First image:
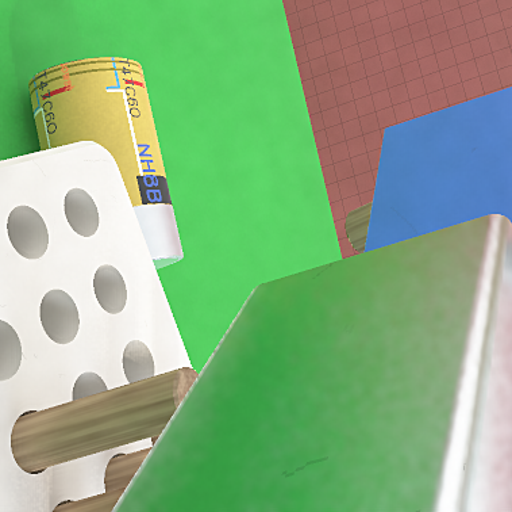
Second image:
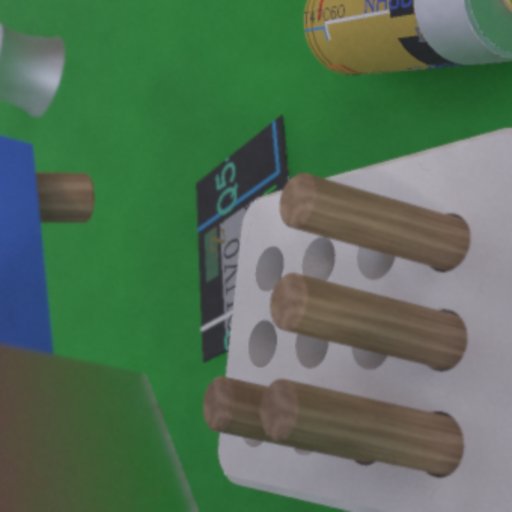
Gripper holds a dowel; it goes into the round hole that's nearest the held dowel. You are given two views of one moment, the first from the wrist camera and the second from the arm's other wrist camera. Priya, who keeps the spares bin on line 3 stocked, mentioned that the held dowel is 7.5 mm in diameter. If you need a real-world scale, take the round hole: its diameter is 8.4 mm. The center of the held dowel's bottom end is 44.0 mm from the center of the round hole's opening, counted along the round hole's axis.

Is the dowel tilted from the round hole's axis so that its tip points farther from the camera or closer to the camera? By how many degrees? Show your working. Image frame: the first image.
Tip at (359, 233)
10 mm back along its center line: (410, 210)
If it were straight, that would be at (417, 215)
The difference has a component of 4.1 px closer to the camera
At about 1.87 px/mm, that's 4.1 / 1.87 = 2.2 mm
Its back end leans asin(2.2 / 10) = 13° that way, so its tip points farther from the camera
Answer: farther, 13 degrees
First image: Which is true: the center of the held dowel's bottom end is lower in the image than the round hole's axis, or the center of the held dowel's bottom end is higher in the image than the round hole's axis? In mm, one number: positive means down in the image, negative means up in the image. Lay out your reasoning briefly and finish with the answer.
Tip at (359, 233), round hole at (110, 289)
Gap along the axis ≈ 44.0 mm
Pushed straight in, it lands at (115, 311)
Its miss has a component of 23.0 px down in the image
Scale that way ≈ 6.09 px/mm
Offset = 23.0 / 6.09 = 3.8 mm
Answer: +3.8
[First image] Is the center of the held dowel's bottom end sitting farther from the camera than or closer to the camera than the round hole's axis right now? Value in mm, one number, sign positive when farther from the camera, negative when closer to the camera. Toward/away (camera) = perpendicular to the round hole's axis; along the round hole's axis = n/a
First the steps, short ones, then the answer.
The first image: tip at (359, 233), round hole at (110, 289)
The second image: tip at (87, 198), round hole at (318, 261)
Let g be the gap along the axis, d the offset away from the first image's camera, and s the offset downward in the first image
s ≈ 3.8 mm
In the first image it looks 36.0 mm out along the axis: 0.82 g + 0.57 d - 0.01 s = 36.0
In the second image it looks -0.3 mm across the axis (down is positive): -0.99 d - 0.13 s = -0.3
Solving: g = 44.1 mm, d = -0.2 mm
Answer: -0.2
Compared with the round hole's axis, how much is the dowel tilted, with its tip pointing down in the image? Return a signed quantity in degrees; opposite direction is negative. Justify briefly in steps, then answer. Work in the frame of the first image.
Tip at (359, 233)
10 mm back along its center line: (410, 210)
If it were straight, that would be at (417, 215)
The difference has a component of 6.4 px up in the image
At about 6.53 px/mm, that's 6.4 / 6.53 = 1.0 mm
Its back end leans asin(1.0 / 10) = 6° that way, so its tip points down in the image
Answer: +6
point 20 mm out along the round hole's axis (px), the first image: (217, 254)
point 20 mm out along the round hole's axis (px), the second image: (213, 233)
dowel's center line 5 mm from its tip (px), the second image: (55, 197)
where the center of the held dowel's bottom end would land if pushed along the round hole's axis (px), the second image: (333, 263)
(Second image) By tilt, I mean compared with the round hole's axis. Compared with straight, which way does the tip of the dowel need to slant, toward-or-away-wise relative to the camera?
Away from the camera
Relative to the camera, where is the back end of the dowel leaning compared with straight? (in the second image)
Away from the camera
